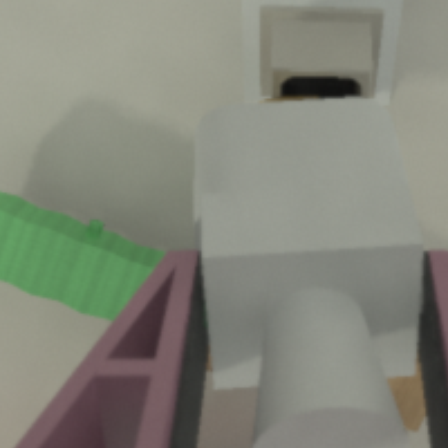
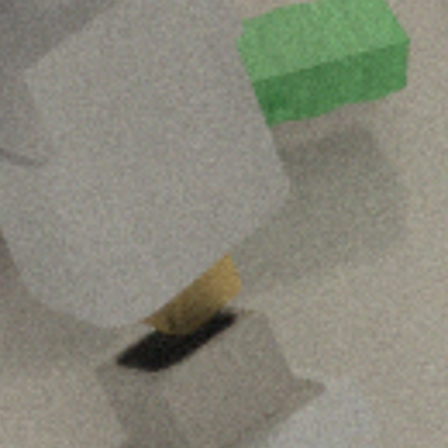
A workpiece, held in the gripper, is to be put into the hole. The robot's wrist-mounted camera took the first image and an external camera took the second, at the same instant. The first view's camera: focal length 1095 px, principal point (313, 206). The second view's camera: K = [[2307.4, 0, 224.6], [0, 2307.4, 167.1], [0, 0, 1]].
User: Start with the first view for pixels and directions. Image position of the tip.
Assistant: (291, 125)

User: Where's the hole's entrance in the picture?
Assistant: (319, 104)

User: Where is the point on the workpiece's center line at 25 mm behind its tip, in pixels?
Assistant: (302, 223)

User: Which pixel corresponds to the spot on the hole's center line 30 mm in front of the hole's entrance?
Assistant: (320, 260)

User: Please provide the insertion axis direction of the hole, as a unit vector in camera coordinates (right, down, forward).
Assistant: [0.00, -0.79, 0.61]

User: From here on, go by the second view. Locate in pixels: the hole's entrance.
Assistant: (176, 339)

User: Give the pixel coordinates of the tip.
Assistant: (186, 301)

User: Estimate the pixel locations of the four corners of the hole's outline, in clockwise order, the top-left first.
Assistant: (111, 361), (189, 308), (242, 316), (162, 372)

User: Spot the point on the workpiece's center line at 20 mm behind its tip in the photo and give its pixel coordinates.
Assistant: (129, 166)

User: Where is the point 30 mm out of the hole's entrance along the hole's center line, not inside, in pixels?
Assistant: (66, 113)

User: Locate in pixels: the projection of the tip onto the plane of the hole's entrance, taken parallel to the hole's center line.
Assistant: (194, 317)

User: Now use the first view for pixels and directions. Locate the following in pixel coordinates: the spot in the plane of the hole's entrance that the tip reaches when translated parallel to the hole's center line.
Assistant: (291, 115)

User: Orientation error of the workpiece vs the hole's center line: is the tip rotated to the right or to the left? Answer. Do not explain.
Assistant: left

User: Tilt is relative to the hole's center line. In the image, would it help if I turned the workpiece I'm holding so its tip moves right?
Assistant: Yes

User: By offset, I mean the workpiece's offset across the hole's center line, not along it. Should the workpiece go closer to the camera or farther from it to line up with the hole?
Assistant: Closer

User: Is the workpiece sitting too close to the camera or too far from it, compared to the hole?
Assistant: Too far

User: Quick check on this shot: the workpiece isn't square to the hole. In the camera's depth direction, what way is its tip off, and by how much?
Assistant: Away from the camera, 14.6°

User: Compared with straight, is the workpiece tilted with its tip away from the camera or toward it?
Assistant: It's tilted with its tip away from the camera.
